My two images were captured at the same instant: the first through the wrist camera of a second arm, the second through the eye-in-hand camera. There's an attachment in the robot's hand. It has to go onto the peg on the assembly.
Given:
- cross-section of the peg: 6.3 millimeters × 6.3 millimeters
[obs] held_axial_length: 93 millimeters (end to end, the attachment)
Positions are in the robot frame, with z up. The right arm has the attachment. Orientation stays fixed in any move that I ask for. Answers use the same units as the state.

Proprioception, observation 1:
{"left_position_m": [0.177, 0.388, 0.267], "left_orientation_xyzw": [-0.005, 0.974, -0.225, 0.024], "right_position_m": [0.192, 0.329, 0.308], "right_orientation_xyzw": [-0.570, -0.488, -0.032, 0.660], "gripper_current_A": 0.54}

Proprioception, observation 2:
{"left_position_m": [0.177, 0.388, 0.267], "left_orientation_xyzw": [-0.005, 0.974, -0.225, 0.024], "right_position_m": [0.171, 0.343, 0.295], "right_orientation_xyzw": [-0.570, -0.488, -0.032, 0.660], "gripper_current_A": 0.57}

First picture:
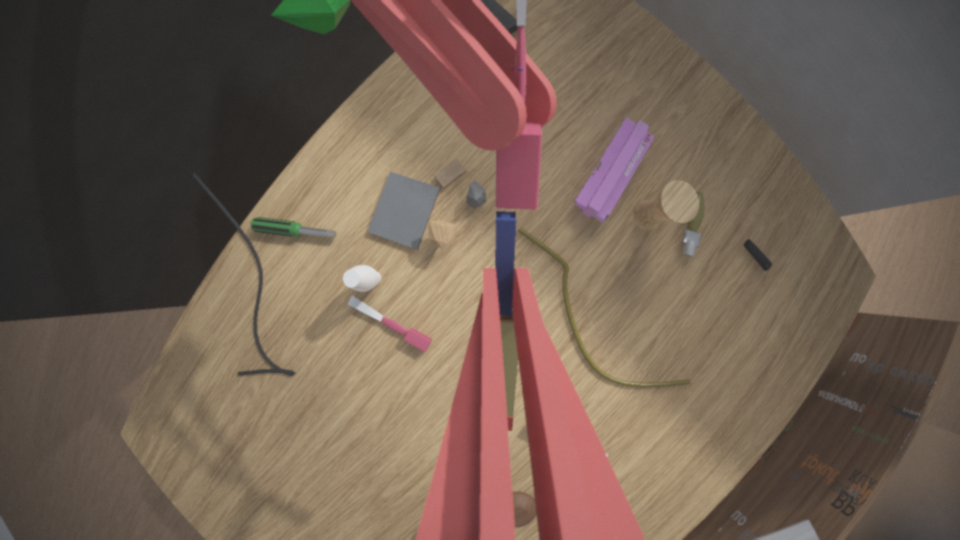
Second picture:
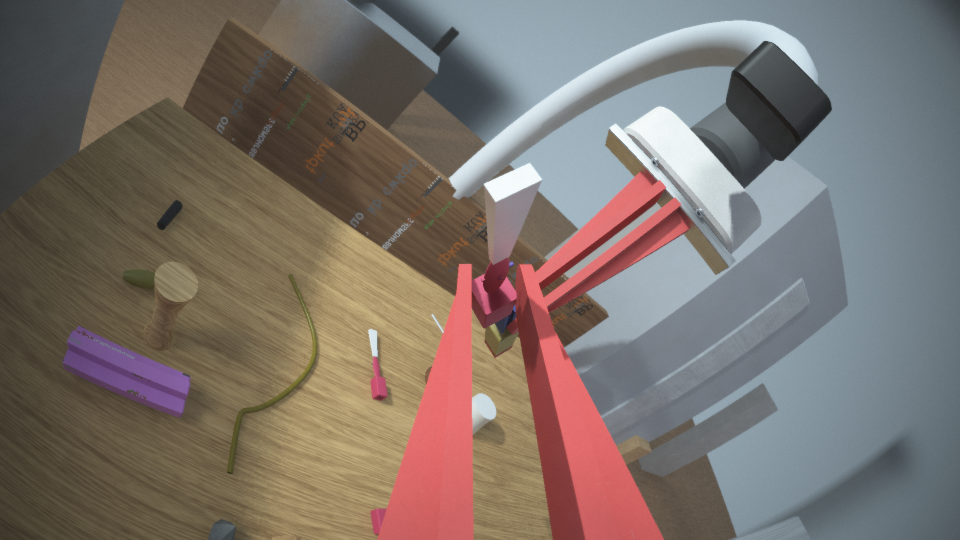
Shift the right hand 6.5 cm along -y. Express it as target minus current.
[0.000, -0.065, 0.000]

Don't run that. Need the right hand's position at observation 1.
[0.192, 0.329, 0.308]
